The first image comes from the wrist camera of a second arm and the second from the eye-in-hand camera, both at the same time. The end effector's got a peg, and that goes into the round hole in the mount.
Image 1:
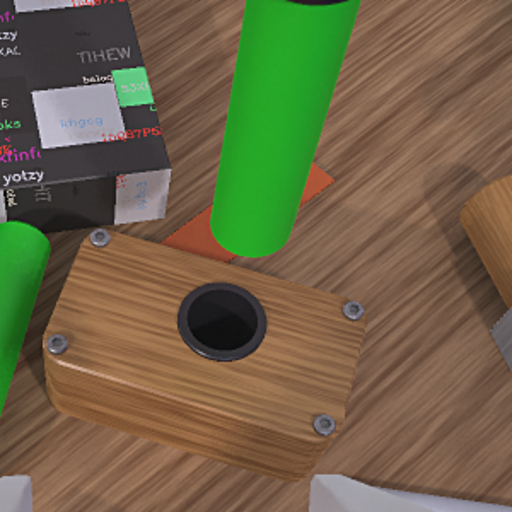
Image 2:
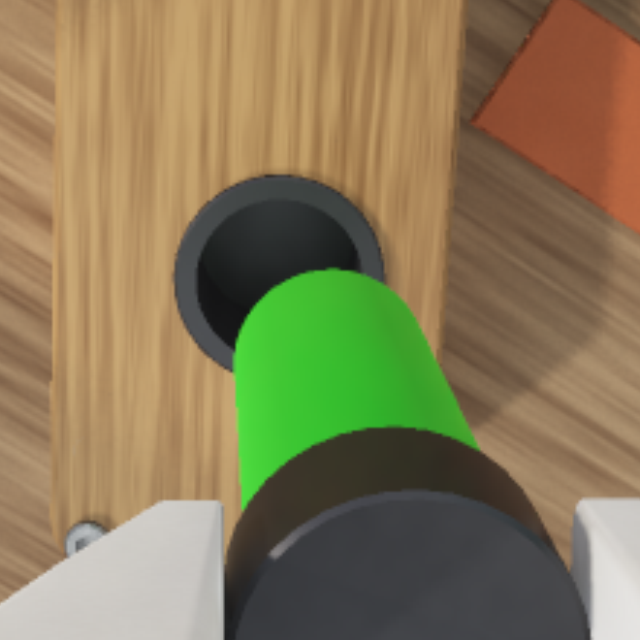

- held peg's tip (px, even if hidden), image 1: [249, 228]
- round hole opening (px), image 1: [222, 319]
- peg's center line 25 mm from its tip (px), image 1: [265, 162]
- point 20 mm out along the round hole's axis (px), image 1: [233, 283]
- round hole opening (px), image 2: [279, 282]
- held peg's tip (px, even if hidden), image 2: [329, 360]
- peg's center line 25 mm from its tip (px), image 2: [343, 415]
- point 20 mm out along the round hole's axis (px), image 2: [282, 318]
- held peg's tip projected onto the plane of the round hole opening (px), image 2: [317, 284]
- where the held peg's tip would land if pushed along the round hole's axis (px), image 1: [226, 306]

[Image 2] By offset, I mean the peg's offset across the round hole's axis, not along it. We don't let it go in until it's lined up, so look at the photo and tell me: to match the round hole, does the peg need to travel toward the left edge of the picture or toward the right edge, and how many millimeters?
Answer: Toward the left edge, 5 mm

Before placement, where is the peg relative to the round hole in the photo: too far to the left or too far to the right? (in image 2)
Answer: It's too far to the right.

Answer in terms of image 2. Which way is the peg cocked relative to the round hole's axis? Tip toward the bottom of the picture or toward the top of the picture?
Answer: down

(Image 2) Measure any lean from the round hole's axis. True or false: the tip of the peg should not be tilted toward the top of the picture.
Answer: False
